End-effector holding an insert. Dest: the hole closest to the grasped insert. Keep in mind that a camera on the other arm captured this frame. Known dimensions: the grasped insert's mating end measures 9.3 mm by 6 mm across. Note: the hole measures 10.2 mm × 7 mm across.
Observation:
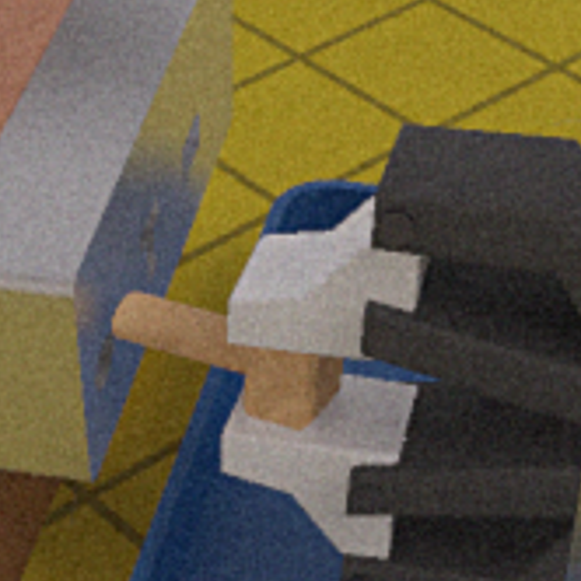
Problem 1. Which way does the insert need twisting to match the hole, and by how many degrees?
Counterclockwise, 13°
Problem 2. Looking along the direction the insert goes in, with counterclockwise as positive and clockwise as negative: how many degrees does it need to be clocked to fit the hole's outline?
13°
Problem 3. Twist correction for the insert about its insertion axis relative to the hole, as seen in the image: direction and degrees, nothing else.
counterclockwise 13°
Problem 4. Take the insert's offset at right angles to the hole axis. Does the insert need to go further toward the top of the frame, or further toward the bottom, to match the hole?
Further toward the bottom
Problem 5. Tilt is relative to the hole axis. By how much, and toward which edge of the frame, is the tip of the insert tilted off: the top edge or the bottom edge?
8° toward the top edge
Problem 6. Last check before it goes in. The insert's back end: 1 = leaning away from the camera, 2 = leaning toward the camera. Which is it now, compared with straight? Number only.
2
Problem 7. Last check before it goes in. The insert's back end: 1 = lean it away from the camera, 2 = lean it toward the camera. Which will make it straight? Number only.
1
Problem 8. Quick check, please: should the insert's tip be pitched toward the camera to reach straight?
Yes
